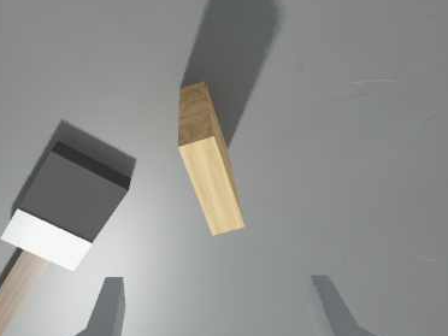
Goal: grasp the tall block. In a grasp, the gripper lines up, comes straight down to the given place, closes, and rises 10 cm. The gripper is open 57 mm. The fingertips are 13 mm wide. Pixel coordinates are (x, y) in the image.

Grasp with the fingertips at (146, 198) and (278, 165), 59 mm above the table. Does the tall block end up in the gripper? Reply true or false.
true
